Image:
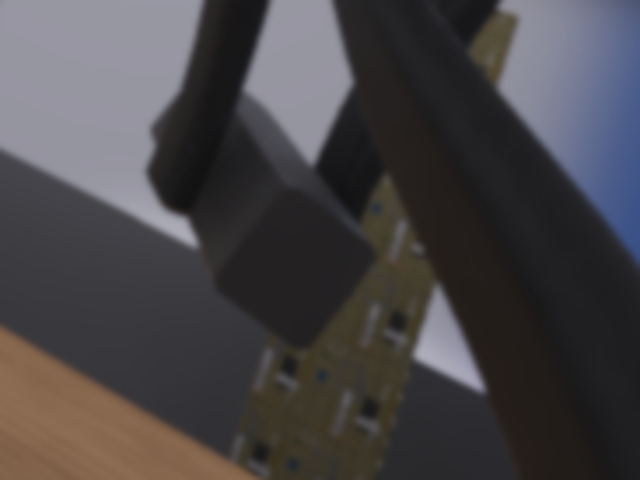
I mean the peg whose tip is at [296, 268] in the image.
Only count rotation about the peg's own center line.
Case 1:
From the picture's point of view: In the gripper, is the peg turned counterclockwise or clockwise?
clockwise
